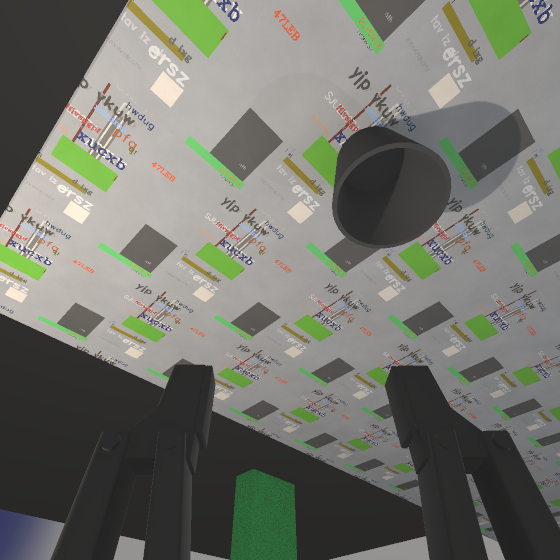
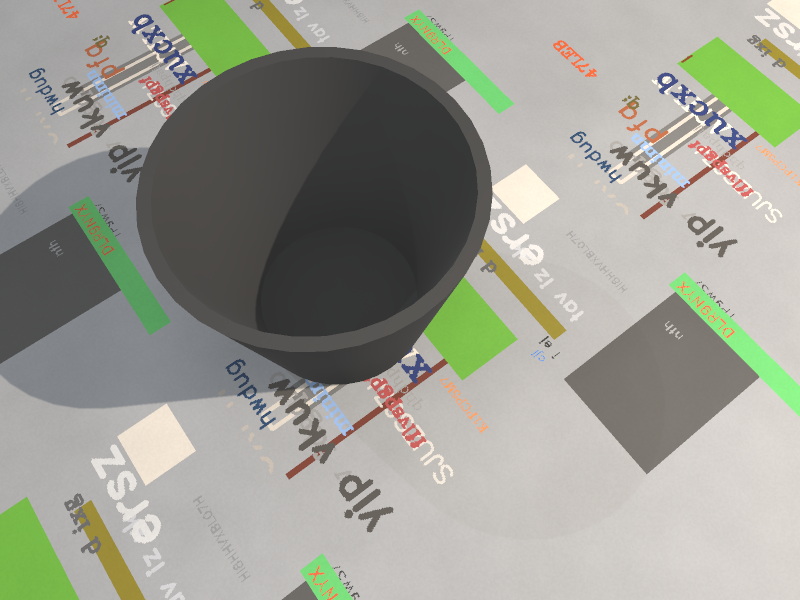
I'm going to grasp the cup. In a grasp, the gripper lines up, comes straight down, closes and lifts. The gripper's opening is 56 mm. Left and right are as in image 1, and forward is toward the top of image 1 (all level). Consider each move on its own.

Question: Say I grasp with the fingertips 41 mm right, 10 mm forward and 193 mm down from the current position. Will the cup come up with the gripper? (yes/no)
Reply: no

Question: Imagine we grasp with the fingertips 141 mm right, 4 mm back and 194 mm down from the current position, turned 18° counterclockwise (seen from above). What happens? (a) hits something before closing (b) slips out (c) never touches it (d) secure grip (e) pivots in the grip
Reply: a

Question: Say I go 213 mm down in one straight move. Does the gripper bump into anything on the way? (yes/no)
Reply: yes

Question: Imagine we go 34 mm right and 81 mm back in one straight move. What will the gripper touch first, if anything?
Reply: Nothing
